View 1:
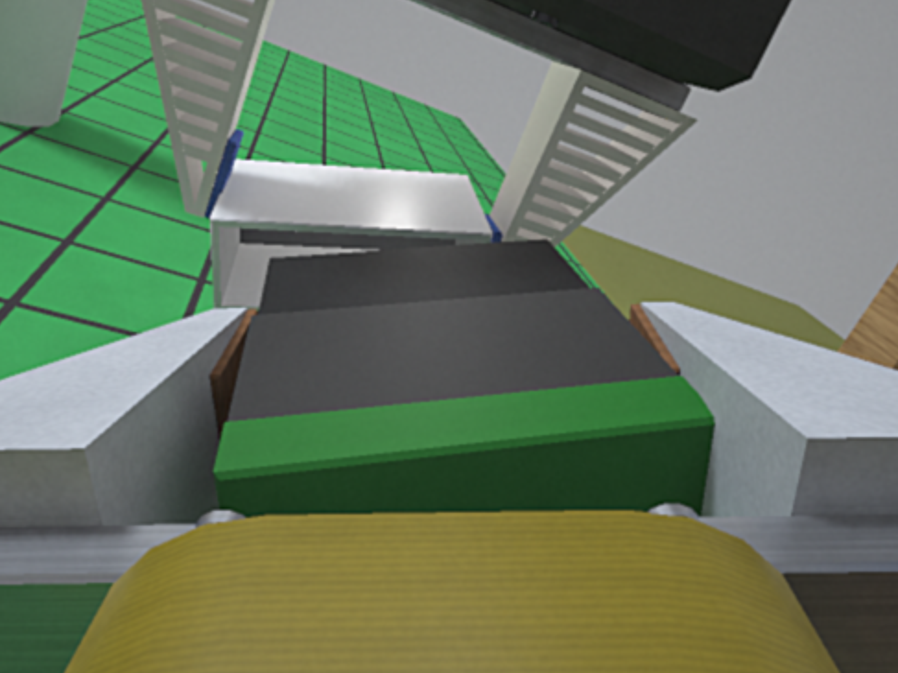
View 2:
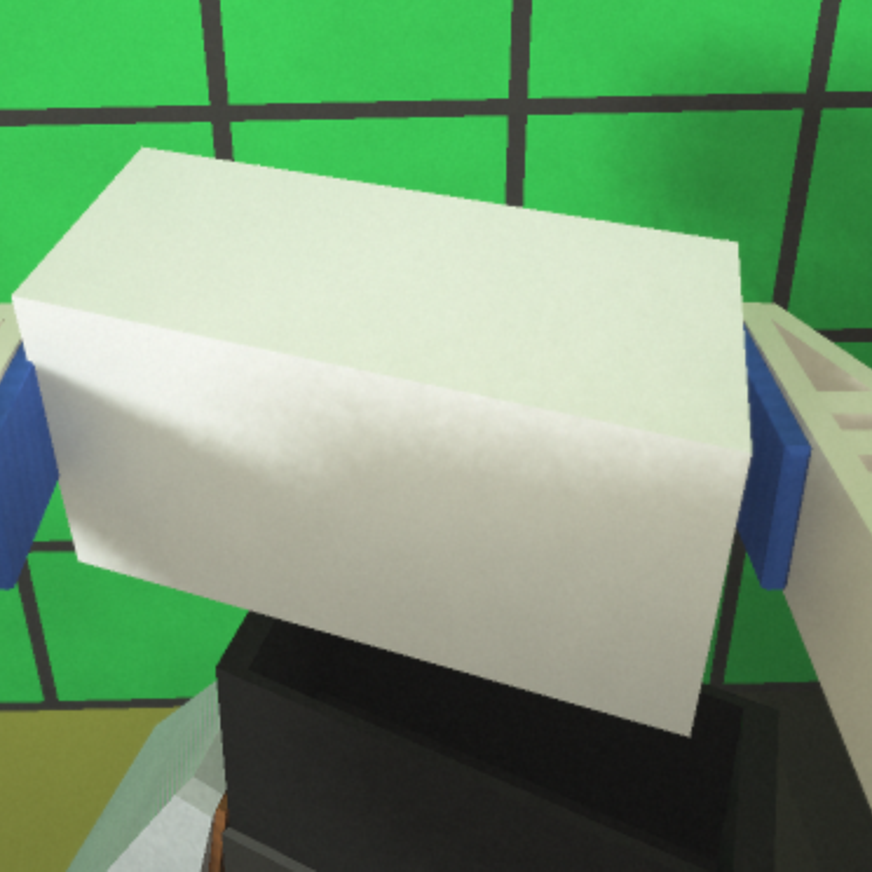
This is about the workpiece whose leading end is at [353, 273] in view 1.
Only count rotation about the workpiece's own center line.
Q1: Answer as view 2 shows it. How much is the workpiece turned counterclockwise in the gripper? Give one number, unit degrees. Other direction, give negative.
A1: -16
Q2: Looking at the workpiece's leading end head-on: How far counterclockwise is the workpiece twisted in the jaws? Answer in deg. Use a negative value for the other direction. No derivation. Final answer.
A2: 16
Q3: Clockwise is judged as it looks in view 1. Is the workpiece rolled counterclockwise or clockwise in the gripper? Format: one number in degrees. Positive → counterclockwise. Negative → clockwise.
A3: 16
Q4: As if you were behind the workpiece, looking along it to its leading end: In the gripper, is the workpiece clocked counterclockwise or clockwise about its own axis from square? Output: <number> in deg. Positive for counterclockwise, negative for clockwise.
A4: -16
